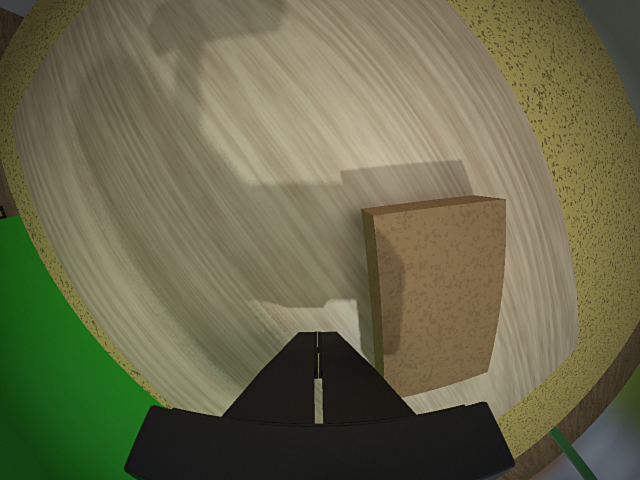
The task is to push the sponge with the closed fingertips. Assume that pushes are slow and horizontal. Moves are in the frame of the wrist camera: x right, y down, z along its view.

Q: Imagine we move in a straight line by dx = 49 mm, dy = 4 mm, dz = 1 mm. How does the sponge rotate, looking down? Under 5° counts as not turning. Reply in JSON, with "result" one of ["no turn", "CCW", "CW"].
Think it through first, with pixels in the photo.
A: The push goes from (317, 334) to (412, 336).
In the photo, it goes mostly right.
The center of mass is at (436, 301).
The push's line passes below the center of mass.
Pushing right, below the center of mass, turns it counterclockwise.
Answer: {"result": "CCW"}
